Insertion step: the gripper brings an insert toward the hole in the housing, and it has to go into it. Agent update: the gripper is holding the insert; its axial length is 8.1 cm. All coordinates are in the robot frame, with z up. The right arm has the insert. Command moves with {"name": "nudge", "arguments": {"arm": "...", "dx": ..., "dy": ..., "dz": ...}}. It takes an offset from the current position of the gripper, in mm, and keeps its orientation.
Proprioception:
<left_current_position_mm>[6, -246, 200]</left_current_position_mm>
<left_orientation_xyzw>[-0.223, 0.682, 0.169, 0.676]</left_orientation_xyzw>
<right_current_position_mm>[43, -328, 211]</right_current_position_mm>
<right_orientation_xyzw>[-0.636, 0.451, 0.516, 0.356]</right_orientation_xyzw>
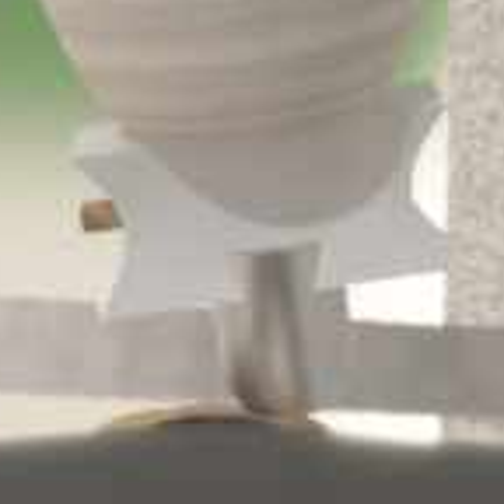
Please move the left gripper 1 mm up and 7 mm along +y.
{"name": "nudge", "arguments": {"arm": "left", "dx": 0, "dy": 7, "dz": 1}}
